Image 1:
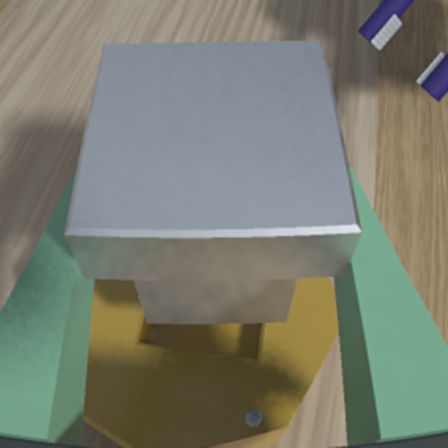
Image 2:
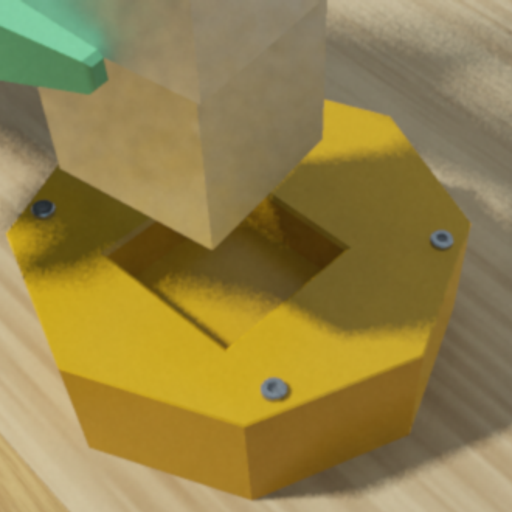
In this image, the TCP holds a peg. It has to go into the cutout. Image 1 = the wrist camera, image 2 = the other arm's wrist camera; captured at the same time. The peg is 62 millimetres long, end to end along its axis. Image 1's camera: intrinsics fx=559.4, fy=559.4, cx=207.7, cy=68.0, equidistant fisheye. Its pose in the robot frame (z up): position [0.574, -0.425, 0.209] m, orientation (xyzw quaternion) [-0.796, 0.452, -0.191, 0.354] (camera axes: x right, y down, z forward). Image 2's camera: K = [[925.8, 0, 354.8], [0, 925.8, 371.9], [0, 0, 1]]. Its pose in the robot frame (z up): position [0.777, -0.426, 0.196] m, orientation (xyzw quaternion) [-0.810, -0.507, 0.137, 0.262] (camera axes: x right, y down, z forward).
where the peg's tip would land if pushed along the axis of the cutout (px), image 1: (216, 305)
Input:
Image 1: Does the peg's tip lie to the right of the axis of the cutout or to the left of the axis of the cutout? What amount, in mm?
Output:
right, 3.4 mm
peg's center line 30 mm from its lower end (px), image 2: (180, 29)
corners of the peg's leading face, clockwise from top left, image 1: (159, 215), (273, 214), (281, 319), (152, 321)
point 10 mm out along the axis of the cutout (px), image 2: (223, 220)
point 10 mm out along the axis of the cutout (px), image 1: (206, 285)
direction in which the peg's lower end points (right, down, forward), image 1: [0.03, 0.74, 0.67]
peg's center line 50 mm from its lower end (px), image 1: (213, 158)
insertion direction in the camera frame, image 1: [0.02, 0.74, 0.68]
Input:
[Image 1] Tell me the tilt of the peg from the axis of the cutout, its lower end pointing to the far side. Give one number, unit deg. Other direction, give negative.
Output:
0
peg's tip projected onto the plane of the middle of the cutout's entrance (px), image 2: (207, 254)
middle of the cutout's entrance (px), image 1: (206, 297)
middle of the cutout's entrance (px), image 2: (226, 250)
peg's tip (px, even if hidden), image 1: (216, 265)
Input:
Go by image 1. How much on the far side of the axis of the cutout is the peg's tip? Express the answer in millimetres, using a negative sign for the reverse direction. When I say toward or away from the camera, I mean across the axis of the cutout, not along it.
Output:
-3.0
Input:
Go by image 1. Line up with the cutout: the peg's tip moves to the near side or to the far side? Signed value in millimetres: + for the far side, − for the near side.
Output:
3.0
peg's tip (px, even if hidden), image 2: (195, 158)
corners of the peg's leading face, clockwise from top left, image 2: (70, 171), (180, 80), (314, 144), (211, 247)
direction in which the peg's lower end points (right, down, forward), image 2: [-0.05, 0.57, 0.82]
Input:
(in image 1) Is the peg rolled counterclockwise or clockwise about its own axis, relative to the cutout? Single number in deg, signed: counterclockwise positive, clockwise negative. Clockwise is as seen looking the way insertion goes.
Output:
9
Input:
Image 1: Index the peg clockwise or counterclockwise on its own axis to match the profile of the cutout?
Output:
clockwise
